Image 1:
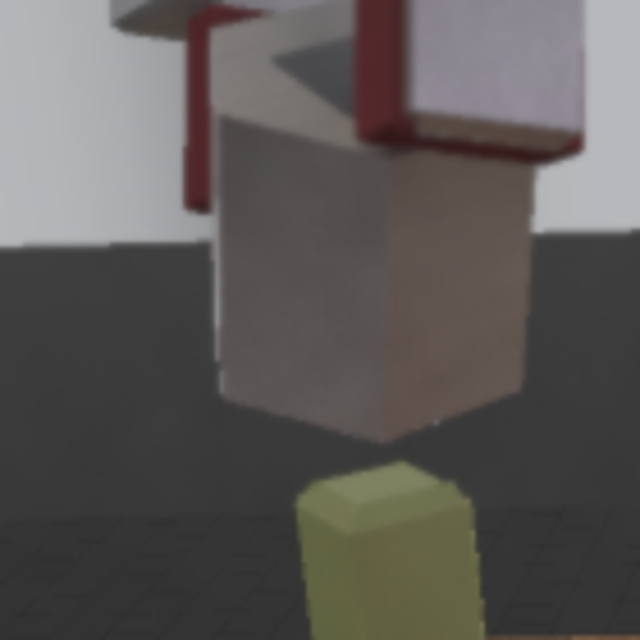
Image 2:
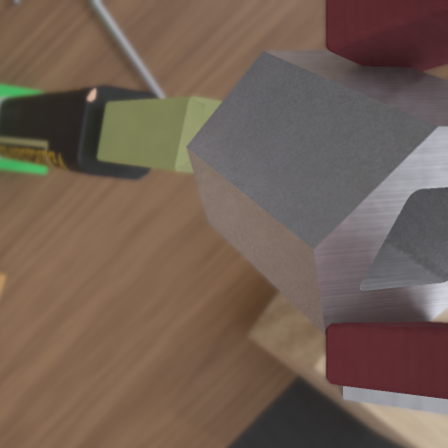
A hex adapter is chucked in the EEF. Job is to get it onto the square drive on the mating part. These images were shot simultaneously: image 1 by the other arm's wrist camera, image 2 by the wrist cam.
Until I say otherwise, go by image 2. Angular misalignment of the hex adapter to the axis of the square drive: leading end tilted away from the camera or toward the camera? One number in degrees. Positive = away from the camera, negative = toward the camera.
3
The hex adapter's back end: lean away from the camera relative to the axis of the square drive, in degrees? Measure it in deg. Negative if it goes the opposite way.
-3
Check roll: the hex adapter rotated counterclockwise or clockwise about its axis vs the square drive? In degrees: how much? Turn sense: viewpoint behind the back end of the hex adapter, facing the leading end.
counterclockwise, 10°
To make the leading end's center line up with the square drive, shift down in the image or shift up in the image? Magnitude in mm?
up, 0.1 mm
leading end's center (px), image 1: (366, 349)
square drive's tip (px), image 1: (381, 482)
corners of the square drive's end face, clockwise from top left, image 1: (305, 481), (408, 458), (456, 483), (352, 508)
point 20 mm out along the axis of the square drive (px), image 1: (358, 276)
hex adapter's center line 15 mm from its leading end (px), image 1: (370, 209)
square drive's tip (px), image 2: (219, 138)
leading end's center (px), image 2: (276, 141)
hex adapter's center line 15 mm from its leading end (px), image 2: (346, 185)
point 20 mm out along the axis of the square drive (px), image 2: (314, 142)
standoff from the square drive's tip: 13.1 mm
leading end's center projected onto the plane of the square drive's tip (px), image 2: (219, 139)
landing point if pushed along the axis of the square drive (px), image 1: (381, 483)
